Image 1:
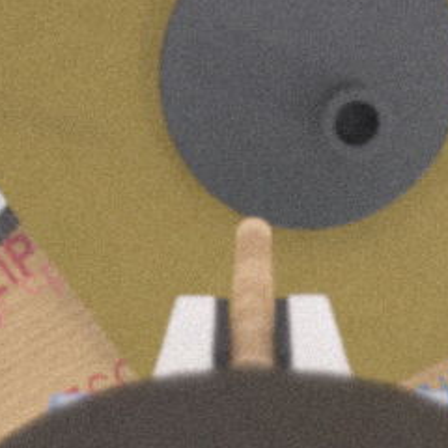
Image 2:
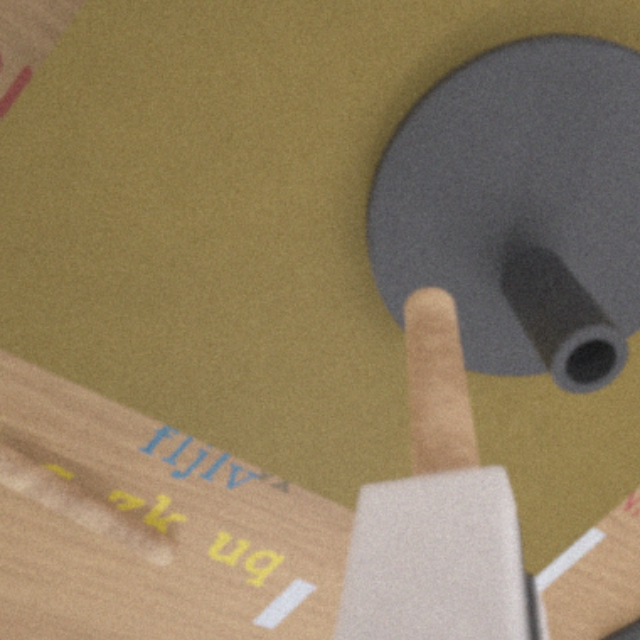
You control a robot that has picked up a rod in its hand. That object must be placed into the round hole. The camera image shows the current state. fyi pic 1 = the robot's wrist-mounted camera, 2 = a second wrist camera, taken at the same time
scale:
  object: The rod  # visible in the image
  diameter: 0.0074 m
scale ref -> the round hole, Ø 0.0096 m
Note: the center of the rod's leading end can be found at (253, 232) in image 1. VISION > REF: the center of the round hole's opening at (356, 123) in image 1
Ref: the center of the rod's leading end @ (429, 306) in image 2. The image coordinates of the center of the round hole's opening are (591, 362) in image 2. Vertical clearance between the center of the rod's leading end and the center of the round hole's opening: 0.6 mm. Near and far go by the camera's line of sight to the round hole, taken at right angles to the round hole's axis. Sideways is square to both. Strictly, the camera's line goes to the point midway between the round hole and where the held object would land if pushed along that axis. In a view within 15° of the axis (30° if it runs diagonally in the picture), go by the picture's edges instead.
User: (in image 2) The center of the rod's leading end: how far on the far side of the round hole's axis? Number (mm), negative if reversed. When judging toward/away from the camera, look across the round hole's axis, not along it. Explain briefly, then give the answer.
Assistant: Tip at (429, 306), round hole at (591, 362)
Gap along the axis ≈ 0.6 mm
Pushed straight in, it lands at (428, 304)
Its miss has a component of 129.1 px to the near side
Scale that way ≈ 4.89 px/mm
Offset = 129.1 / 4.89 = 26.4 mm
Answer: -26.4
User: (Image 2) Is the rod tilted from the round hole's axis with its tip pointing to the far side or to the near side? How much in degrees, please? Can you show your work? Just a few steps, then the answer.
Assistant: Tip at (429, 306)
20 mm back along its center line: (439, 400)
If it were straight, that would be at (460, 388)
The difference has a component of 1.7 px to the far side
At about 6.25 px/mm, that's 1.7 / 6.25 = 0.3 mm
Its tail end leans asin(0.3 / 20) = 1° that way, so its tip points to the near side
Answer: near side, 1°
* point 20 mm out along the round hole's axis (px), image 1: (365, 136)
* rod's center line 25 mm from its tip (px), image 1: (253, 285)
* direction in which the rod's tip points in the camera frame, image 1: [0.02, -0.49, 0.87]
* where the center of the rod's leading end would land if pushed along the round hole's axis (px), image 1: (253, 231)
